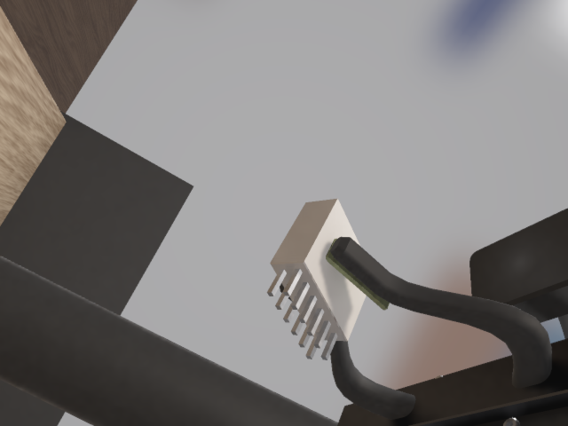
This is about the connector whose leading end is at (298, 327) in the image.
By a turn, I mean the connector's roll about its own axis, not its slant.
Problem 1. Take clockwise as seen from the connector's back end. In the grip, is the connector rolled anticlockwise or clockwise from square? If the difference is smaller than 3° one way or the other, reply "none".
Anticlockwise

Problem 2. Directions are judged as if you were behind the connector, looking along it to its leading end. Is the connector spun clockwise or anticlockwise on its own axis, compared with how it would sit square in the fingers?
Anticlockwise

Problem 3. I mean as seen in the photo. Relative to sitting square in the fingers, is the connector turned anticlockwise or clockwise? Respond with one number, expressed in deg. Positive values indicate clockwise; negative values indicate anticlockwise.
+27

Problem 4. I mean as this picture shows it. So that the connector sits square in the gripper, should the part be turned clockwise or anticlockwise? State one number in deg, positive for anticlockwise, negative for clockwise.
+27
